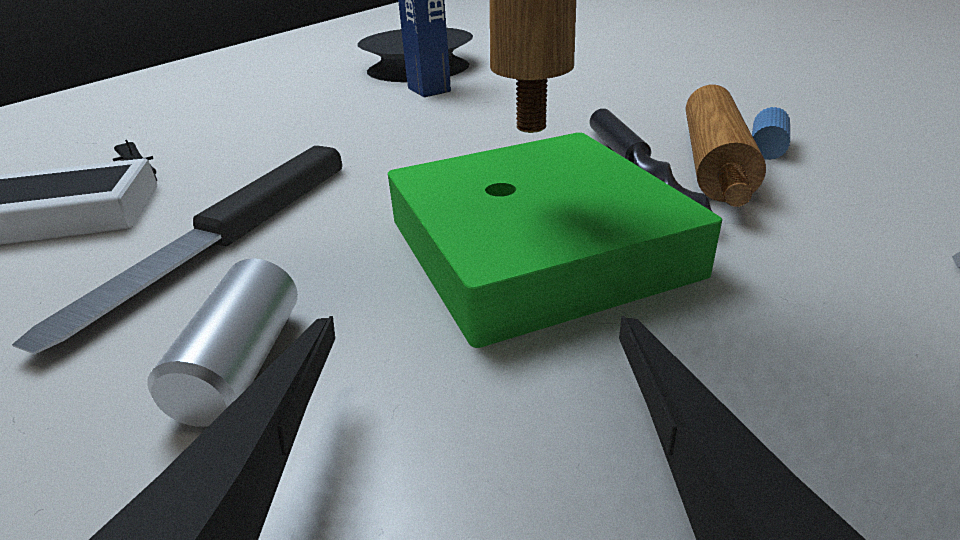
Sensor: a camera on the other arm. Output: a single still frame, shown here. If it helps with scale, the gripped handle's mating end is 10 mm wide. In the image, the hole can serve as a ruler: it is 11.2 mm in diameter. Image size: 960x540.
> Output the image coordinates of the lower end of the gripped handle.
(531, 127)
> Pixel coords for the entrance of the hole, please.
(500, 189)
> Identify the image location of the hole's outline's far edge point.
(500, 182)
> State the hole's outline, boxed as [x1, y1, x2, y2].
[485, 182, 516, 196]
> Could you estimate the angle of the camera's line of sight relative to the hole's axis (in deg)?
64°
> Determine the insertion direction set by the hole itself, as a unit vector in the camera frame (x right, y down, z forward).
[0.05, 0.83, 0.55]
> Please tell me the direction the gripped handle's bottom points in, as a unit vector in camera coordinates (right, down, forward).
[0.04, 0.81, 0.59]
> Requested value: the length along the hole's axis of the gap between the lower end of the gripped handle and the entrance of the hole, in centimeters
2.5 cm
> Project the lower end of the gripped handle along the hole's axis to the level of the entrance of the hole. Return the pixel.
(531, 197)
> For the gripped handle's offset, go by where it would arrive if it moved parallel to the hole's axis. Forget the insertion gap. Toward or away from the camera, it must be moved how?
Away from the camera
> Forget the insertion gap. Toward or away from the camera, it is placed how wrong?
Too much toward the camera
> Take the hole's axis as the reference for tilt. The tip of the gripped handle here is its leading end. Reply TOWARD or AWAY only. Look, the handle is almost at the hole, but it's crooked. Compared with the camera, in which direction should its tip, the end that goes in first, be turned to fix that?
TOWARD
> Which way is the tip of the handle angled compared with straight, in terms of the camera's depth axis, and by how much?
Away from the camera, 2°
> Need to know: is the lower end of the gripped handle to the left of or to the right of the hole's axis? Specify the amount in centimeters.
Right, 1.1 cm
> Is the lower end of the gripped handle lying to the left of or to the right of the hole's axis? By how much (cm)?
Right, 1.1 cm
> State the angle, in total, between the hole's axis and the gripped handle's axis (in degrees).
3°
